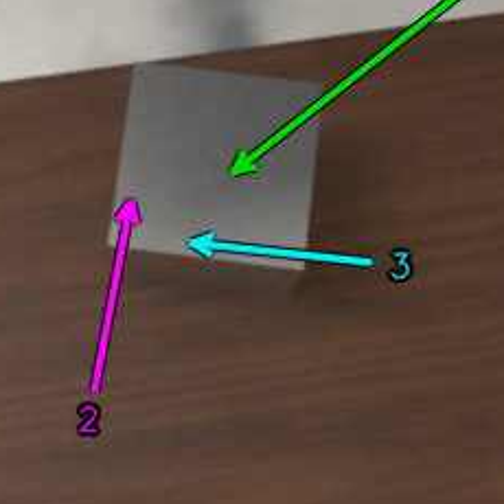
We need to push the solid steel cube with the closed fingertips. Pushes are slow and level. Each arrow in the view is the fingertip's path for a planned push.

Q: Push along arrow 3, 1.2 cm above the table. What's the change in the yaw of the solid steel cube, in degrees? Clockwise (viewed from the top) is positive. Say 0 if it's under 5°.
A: 22
